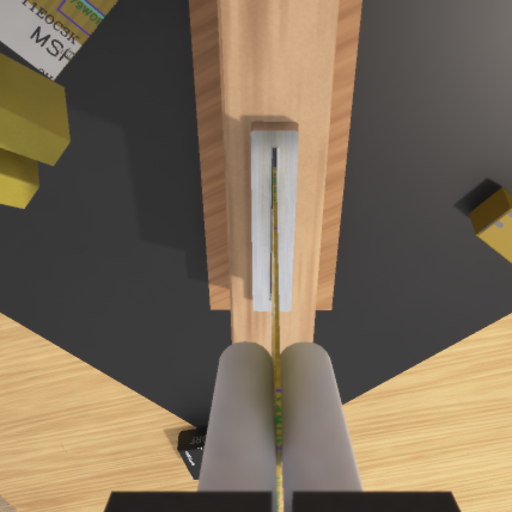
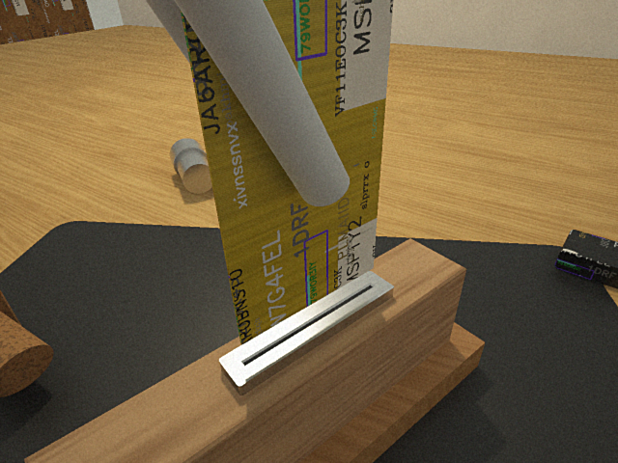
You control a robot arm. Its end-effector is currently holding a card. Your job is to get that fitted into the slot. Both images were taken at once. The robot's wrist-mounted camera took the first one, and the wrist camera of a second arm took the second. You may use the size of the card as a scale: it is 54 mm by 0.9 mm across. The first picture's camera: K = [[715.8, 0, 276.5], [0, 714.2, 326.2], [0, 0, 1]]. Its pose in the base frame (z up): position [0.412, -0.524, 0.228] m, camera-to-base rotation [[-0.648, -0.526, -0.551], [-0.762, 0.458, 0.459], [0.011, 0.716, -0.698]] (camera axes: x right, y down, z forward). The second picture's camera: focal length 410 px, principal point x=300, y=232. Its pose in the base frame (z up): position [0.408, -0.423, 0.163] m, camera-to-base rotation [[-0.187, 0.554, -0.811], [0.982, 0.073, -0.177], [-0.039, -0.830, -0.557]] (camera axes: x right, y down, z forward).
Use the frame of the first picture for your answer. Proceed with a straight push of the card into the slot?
Yes. It's lined up and straight, so slide it straight in.
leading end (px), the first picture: x=273, y=248
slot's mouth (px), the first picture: x=273, y=231
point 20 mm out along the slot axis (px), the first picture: x=273, y=276
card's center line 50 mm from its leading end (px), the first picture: x=275, y=383
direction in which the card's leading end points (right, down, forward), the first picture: [-0.01, -0.71, 0.70]
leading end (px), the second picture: x=313, y=302
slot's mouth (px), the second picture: x=314, y=319
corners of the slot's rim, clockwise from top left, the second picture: x=245, y=359, x=368, y=284, x=371, y=286, x=248, y=362
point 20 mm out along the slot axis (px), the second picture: x=312, y=273
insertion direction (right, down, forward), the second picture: [0.04, 0.83, 0.56]
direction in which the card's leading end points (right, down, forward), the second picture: [0.04, 0.83, 0.56]
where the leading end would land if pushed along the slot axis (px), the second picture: x=314, y=320
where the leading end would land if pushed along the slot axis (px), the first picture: x=273, y=230
